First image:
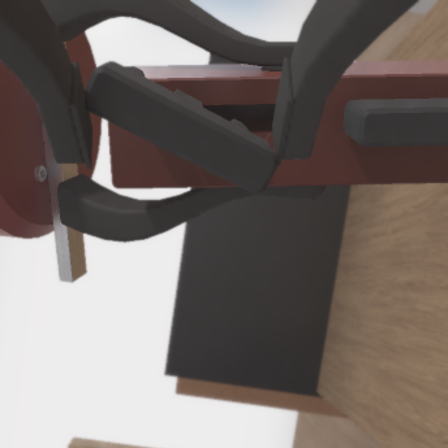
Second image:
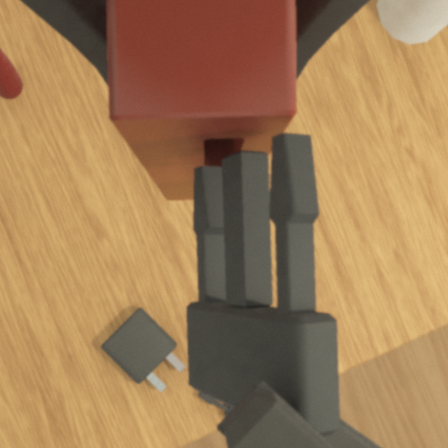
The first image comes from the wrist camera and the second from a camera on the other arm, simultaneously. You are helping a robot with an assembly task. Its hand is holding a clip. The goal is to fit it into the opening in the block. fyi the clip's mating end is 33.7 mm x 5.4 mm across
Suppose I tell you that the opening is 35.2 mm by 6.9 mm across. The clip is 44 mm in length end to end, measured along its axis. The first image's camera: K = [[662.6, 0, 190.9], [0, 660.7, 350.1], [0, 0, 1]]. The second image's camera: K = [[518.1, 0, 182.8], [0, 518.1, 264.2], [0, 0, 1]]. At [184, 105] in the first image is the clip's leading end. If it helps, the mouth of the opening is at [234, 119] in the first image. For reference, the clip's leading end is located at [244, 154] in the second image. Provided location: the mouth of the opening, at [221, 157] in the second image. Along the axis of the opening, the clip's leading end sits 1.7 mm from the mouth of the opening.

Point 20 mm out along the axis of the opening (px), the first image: [241, 132]
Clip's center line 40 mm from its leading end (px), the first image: [182, 130]
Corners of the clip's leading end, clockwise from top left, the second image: [192, 168], [283, 132], [312, 134], [216, 170]
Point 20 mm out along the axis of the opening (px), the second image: [222, 258]
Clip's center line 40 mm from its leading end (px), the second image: [251, 382]
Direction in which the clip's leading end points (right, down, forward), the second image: [-0.03, -1.00, -0.01]
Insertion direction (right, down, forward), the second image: [-0.02, -1.00, -0.02]
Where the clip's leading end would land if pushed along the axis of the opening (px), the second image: [244, 144]
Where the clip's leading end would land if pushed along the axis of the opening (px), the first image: [184, 104]
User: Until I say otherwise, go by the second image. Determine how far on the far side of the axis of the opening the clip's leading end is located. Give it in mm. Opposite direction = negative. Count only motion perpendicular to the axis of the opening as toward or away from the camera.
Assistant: -12.2
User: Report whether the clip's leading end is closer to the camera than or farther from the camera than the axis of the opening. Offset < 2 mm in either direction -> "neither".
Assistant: Closer
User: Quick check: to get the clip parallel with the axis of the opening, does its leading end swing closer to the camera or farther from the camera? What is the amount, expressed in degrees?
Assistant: Closer, 0.7°
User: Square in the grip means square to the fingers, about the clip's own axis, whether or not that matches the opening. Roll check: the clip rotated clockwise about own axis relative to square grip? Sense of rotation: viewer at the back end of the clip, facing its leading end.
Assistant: Yes
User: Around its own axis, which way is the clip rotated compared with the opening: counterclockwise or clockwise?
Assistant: Clockwise
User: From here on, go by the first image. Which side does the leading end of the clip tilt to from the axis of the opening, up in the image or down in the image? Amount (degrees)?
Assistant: Down, 0.8°
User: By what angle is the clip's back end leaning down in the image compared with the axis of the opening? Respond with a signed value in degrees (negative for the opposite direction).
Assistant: -0.8
